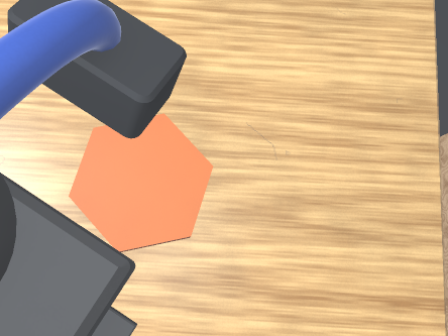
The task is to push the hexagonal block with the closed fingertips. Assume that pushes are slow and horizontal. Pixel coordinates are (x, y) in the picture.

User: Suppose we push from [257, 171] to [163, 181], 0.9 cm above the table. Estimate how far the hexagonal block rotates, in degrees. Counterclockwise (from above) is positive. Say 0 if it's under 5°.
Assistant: 0
